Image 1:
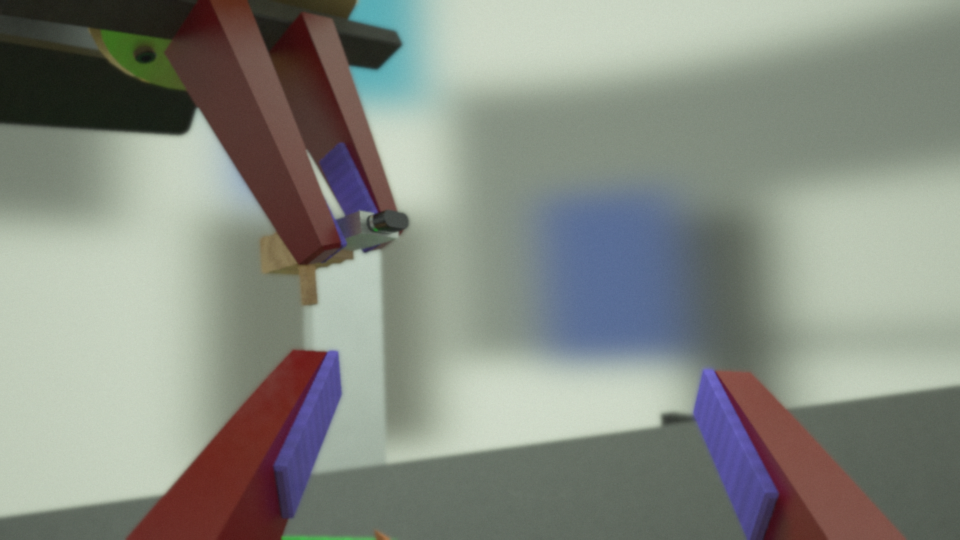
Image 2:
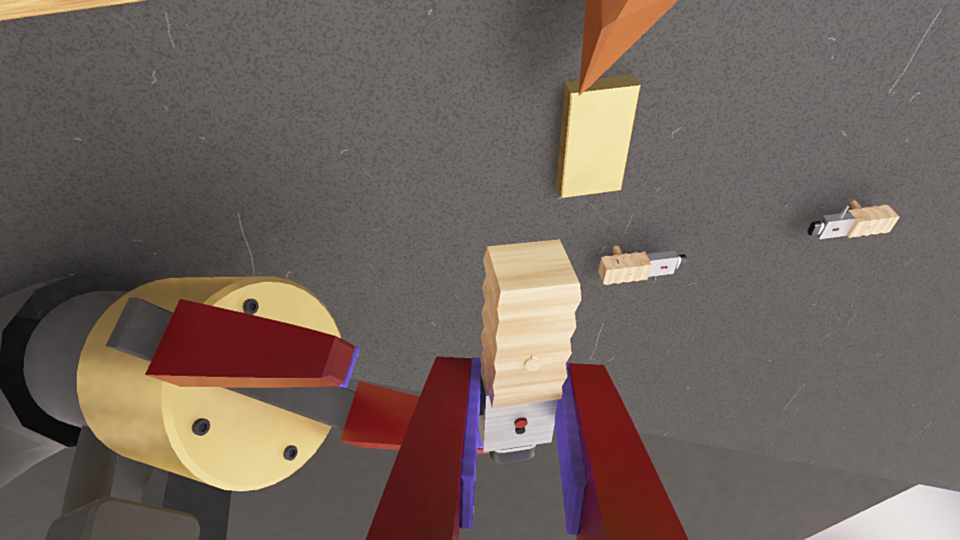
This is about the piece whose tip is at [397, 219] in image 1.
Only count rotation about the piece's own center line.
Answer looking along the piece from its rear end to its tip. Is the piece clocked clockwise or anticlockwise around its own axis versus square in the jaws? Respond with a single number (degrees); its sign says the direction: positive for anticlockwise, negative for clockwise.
13
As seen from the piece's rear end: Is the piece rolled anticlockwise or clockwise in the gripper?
anticlockwise
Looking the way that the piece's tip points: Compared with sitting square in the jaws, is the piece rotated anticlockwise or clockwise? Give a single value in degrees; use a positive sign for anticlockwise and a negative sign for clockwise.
13
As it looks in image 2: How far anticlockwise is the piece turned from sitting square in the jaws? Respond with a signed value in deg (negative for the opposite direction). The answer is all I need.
13
